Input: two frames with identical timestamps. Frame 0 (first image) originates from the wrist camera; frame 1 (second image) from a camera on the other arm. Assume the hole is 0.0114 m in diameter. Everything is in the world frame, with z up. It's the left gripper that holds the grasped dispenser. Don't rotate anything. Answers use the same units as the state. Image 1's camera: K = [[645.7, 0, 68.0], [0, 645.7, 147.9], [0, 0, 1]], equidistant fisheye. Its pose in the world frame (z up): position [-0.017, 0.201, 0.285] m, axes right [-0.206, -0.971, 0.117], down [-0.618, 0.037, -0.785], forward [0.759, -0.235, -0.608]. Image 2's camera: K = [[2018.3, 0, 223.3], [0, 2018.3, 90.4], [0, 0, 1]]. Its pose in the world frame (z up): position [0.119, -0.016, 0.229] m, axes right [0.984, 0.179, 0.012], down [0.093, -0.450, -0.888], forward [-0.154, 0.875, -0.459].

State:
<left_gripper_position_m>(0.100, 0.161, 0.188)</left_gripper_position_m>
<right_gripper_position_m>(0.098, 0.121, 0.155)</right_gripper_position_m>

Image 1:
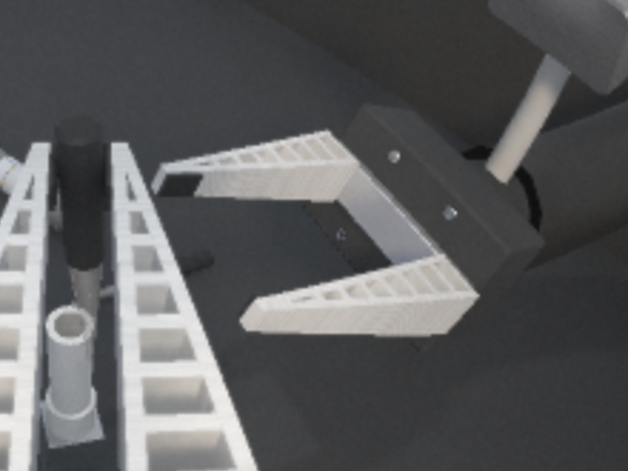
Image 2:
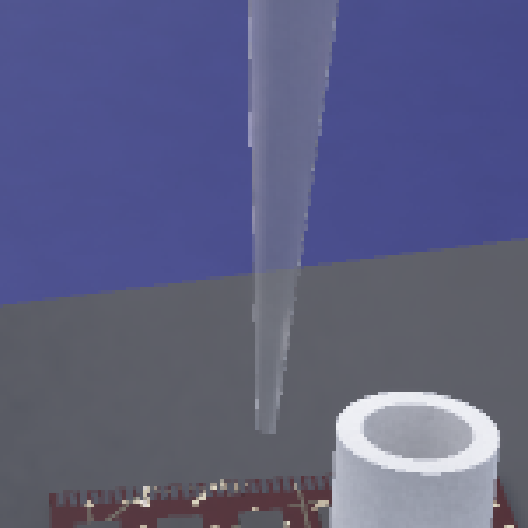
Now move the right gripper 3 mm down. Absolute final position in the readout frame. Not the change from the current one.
(0.098, 0.121, 0.152)
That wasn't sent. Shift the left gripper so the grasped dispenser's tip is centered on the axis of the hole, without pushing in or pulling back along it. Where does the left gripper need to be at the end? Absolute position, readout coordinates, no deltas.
(0.115, 0.165, 0.188)
